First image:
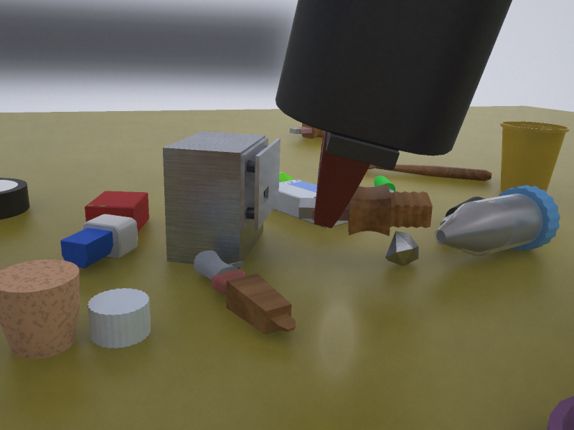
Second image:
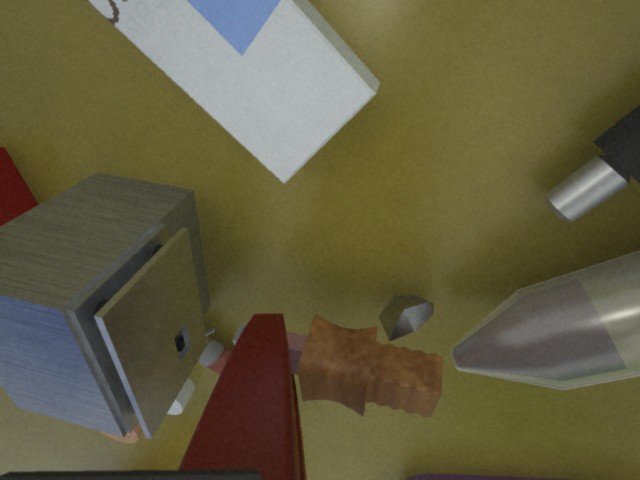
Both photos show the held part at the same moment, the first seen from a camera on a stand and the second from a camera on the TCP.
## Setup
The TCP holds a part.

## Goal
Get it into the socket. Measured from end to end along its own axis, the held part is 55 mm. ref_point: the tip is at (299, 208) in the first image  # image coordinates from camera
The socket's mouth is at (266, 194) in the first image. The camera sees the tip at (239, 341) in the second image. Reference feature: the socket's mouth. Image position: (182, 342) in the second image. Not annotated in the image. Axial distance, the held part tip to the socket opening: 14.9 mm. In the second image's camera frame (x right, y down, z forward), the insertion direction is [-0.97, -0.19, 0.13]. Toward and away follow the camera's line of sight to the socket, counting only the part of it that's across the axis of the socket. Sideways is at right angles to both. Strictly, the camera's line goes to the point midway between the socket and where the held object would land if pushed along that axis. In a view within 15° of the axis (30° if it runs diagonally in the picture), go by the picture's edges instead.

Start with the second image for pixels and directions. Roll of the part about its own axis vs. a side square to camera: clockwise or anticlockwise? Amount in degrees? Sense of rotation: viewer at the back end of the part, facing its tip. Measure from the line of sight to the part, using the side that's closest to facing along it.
clockwise, 27 degrees
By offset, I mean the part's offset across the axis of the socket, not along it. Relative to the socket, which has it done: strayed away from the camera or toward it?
away
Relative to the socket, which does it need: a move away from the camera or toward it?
toward
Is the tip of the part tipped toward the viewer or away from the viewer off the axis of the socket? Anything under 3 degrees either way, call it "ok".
away
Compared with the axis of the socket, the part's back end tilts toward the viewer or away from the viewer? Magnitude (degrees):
toward, 5 degrees
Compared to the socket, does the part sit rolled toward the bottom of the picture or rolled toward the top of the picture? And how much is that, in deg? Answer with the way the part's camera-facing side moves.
down, 9 degrees
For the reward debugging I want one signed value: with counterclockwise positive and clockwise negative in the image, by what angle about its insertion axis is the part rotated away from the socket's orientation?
9°
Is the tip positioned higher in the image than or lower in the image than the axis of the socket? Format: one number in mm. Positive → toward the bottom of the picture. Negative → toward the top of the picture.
-4
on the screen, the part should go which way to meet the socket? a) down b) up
a
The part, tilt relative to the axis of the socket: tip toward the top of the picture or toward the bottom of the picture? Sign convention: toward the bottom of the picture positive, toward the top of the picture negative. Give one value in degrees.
0
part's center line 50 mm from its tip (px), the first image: (417, 209)
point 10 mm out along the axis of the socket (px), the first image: (288, 196)
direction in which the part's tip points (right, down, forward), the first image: [-1.00, -0.01, 0.09]
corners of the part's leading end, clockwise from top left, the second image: (239, 324), (245, 342), (239, 357), (232, 339)
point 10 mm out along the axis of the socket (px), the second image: (216, 351)
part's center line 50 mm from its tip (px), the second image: (418, 383)
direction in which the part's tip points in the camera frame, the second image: [-0.96, -0.15, 0.21]
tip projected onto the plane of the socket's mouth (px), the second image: (191, 330)
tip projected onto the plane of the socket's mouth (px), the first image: (265, 205)
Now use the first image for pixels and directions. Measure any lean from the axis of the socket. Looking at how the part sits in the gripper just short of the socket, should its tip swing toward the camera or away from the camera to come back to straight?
Its tip should swing 3° away from the camera.
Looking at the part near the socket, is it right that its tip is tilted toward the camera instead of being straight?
Yes
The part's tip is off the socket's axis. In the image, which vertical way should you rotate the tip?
Up
